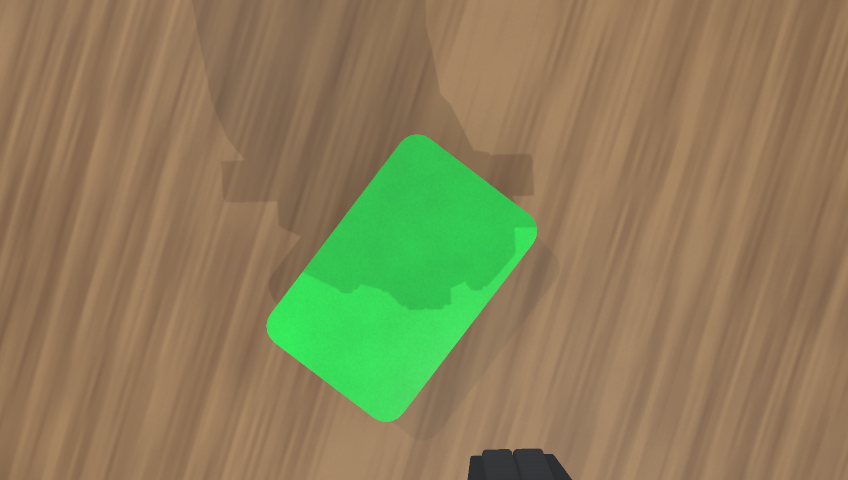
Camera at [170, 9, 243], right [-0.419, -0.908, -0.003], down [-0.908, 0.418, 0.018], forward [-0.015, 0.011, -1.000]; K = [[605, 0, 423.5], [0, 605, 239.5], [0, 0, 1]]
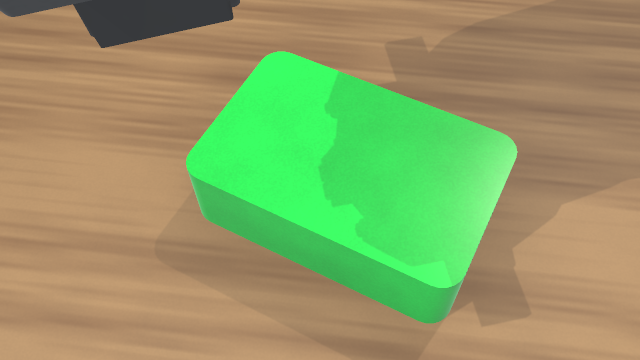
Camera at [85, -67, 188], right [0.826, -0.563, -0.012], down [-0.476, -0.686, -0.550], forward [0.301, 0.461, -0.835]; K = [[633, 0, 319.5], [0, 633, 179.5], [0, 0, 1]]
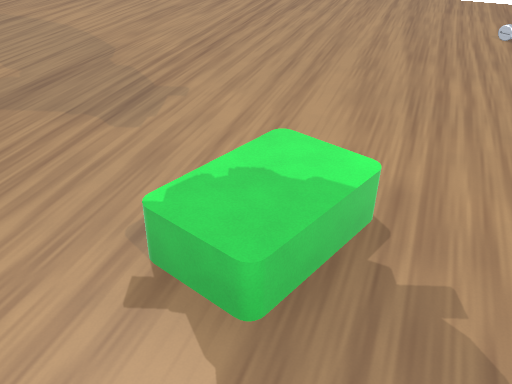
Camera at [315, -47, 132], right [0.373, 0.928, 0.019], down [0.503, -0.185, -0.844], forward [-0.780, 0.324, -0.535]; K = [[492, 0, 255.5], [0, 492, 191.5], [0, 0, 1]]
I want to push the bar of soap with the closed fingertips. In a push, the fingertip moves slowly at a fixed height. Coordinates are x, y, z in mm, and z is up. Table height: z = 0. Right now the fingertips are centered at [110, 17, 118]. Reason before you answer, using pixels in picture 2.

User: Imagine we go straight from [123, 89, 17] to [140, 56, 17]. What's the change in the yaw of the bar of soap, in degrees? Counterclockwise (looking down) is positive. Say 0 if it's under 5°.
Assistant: Center of mass: [350, 178]
Path: [167, 95] to [256, 133]
The line of the push goes through the center of mass.
That leaves almost no lever to turn it.
Answer: 0
